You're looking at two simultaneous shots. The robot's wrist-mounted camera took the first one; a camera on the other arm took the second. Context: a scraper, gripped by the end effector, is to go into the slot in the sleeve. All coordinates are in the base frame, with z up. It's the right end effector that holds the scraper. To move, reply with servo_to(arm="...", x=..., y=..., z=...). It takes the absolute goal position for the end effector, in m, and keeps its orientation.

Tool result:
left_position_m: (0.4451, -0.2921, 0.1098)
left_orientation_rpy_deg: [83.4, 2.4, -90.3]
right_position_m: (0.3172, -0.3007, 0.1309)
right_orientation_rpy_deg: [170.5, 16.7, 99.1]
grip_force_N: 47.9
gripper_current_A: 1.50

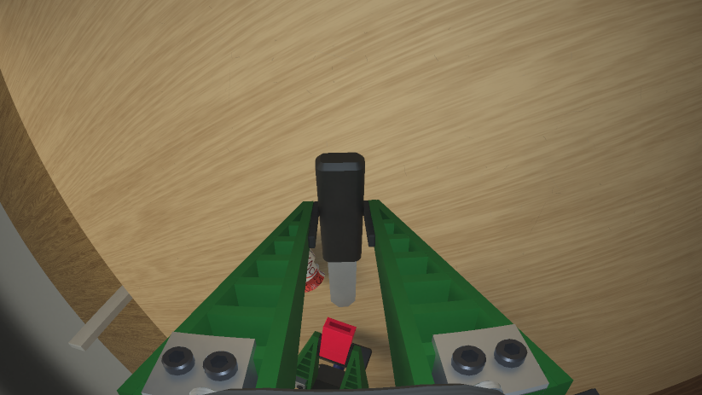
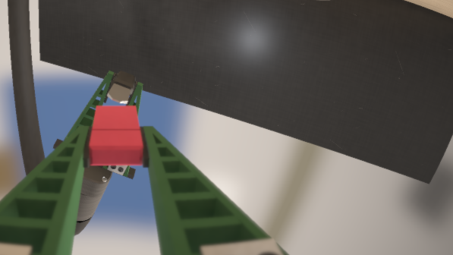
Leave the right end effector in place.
servo_to(arm="right", x=0.3172, y=-0.3007, z=0.1309)
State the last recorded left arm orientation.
[83.4, 2.4, -90.3]
